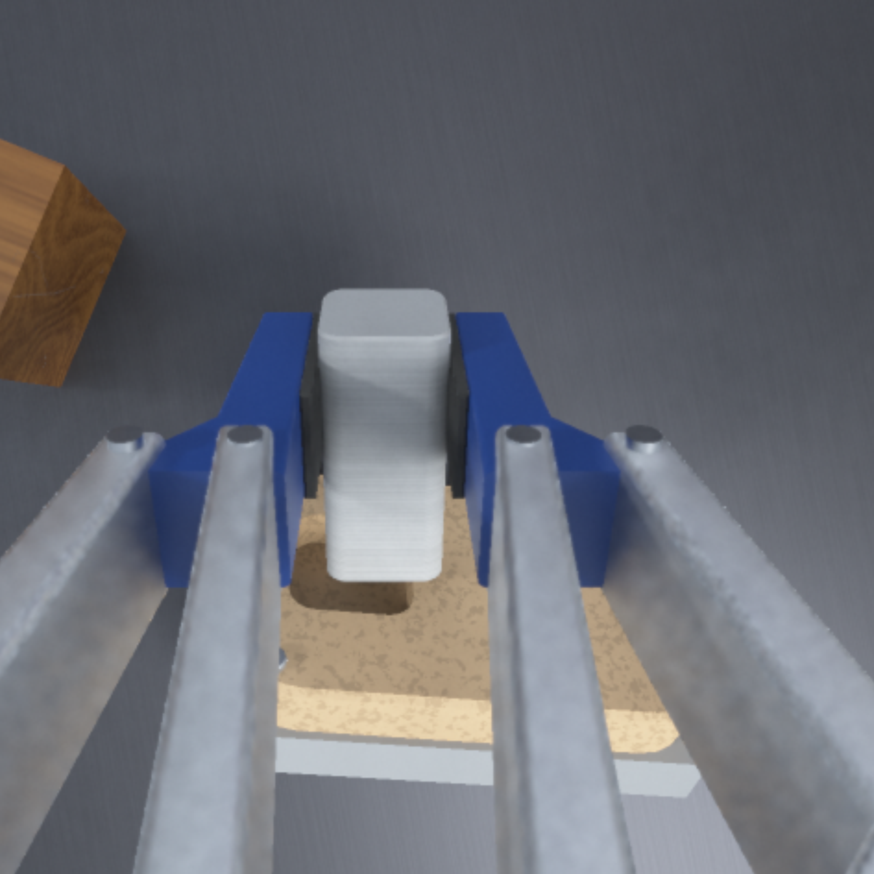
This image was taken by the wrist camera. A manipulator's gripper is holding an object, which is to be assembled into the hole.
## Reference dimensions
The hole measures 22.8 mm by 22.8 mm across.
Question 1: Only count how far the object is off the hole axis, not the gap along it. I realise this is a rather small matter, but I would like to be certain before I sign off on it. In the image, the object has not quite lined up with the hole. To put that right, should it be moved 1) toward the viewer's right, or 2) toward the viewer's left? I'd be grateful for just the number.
2

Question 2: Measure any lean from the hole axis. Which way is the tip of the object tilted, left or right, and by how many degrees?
Right, 9 degrees

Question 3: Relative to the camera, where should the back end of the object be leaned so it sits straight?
Toward the camera

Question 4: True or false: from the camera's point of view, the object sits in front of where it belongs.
False

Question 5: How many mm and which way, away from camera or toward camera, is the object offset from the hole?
3 mm away from the camera.

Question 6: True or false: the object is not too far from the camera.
False
